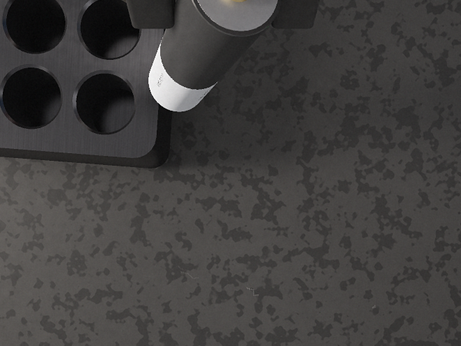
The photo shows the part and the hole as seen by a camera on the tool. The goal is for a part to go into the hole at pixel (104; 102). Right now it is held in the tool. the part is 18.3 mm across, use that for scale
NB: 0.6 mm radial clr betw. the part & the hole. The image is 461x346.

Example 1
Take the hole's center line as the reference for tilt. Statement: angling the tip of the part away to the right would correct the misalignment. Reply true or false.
true
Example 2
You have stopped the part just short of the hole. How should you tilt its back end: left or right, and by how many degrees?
Left, 15°
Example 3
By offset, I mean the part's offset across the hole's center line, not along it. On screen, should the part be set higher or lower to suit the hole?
lower
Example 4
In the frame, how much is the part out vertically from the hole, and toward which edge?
5 mm, toward the top edge
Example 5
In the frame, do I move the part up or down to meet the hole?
down
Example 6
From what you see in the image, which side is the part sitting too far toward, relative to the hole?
The right
